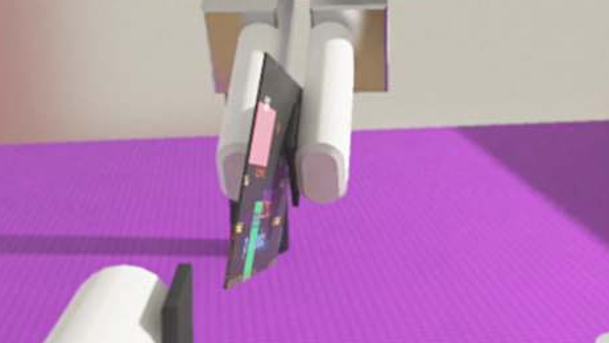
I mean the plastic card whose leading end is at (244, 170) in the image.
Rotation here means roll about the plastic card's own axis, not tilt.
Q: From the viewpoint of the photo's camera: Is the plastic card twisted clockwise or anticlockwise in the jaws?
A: Clockwise
